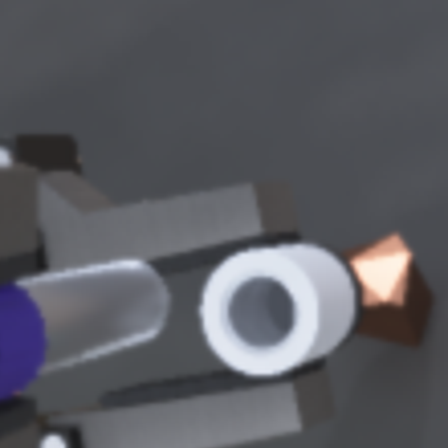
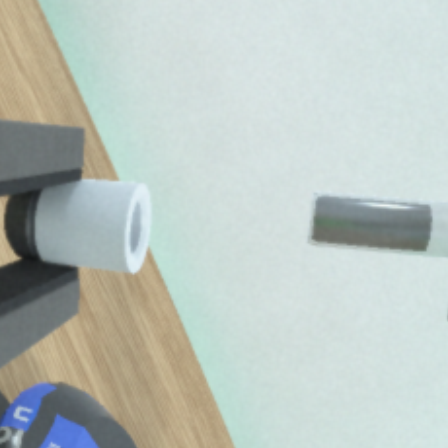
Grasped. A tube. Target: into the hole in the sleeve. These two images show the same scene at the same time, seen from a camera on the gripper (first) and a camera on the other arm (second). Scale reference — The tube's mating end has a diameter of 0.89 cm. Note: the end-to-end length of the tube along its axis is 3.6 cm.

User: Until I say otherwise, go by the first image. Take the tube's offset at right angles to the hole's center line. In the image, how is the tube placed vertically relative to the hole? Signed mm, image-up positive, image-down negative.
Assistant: +4.6 mm
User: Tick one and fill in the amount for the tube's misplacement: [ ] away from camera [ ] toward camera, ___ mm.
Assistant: Away from camera, 2.2 mm
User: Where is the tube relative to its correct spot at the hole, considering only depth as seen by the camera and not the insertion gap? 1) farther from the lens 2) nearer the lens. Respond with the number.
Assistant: 1
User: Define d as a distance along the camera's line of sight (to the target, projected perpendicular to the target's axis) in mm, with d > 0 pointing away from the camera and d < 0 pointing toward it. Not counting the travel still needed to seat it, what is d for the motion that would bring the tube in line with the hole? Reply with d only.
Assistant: -2.2
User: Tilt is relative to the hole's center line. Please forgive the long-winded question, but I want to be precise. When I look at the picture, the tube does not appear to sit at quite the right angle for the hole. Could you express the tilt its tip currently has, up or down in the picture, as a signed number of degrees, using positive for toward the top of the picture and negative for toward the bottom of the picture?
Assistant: +2°
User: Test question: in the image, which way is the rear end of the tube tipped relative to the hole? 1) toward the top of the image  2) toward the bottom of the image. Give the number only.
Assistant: 2
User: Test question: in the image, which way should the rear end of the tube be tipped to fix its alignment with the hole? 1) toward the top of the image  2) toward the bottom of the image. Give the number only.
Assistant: 1
